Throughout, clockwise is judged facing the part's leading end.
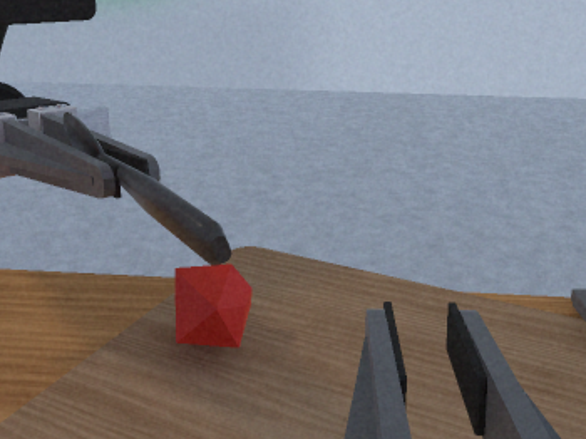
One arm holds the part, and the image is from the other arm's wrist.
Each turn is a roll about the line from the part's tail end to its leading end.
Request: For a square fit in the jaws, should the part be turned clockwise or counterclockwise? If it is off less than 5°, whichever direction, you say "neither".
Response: clockwise
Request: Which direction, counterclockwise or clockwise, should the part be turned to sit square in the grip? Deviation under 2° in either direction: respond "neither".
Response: clockwise
